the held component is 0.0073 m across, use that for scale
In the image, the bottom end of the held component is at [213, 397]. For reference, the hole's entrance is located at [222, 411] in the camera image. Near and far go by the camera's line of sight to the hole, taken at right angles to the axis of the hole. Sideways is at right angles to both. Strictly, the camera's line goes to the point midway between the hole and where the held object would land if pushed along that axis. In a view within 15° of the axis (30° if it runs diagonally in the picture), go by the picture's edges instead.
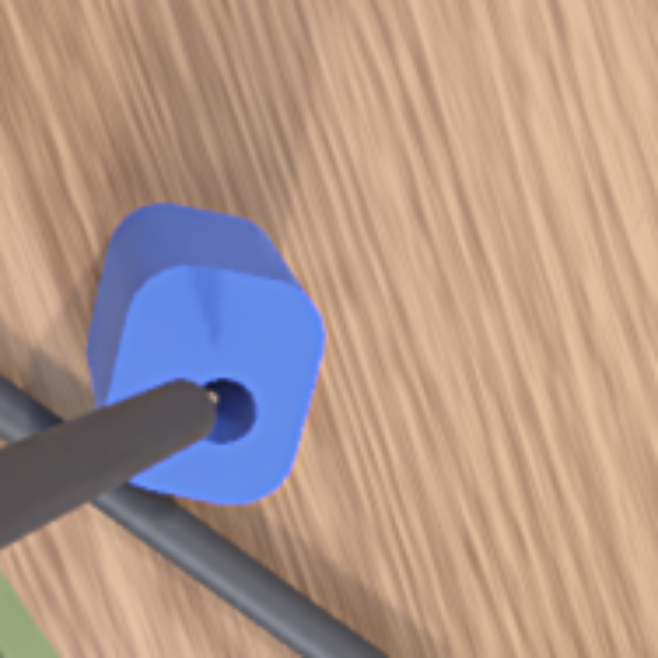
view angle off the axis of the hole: 21 deg
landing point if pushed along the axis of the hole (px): [209, 386]
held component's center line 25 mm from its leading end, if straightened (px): [245, 478]
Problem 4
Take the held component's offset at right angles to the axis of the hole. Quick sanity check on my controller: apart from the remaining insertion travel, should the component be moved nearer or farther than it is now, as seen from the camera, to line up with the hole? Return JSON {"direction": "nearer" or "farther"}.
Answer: {"direction": "farther"}
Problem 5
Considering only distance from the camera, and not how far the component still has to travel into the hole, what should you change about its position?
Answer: Move it farther from the camera
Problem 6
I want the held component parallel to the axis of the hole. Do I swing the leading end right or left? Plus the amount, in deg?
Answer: left, 16 deg
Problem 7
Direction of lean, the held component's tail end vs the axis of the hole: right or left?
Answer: left
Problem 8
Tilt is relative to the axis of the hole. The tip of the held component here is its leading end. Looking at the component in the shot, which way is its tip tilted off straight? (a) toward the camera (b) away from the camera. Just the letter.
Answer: b
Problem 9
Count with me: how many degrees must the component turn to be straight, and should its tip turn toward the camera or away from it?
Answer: 19 degrees, toward the camera.
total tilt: 24 deg
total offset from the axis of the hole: 3.5 mm
